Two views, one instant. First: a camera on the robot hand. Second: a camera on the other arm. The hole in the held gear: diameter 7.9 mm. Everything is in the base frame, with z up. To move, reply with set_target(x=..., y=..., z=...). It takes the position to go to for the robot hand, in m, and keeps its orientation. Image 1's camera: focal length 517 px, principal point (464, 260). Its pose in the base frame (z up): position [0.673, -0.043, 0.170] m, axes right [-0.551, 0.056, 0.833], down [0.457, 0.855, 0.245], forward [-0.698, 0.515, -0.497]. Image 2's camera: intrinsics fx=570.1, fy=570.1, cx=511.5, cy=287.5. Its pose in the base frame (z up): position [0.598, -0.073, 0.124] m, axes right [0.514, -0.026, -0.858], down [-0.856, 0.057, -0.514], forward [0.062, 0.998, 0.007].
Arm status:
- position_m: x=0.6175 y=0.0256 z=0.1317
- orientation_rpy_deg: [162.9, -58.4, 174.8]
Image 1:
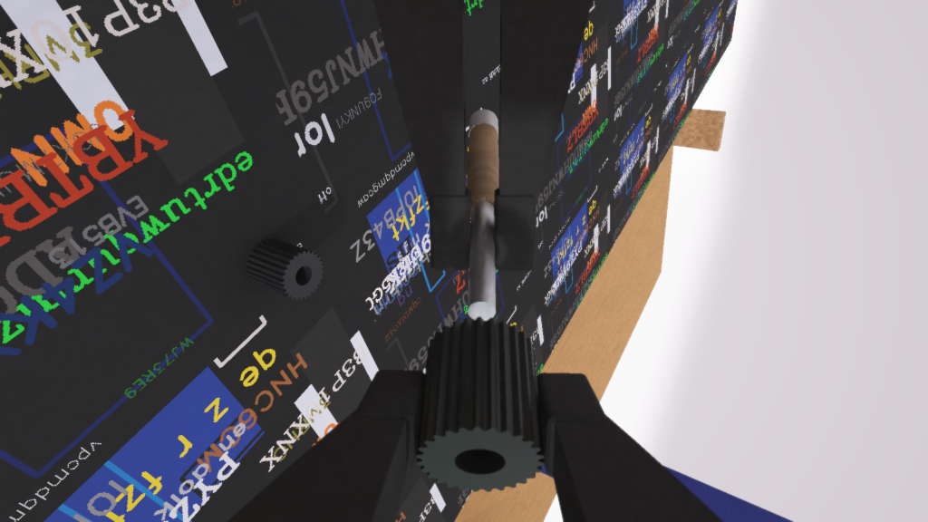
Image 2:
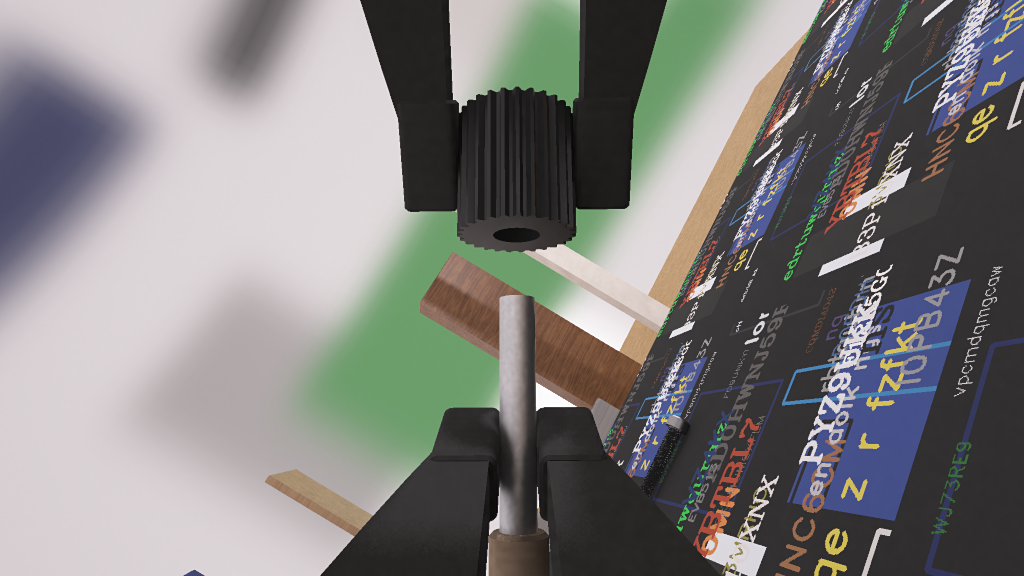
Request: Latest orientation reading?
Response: [162.9, -58.4, 174.8]
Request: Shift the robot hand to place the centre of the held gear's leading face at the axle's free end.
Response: set_target(x=0.6085, y=0.0238, z=0.1263)
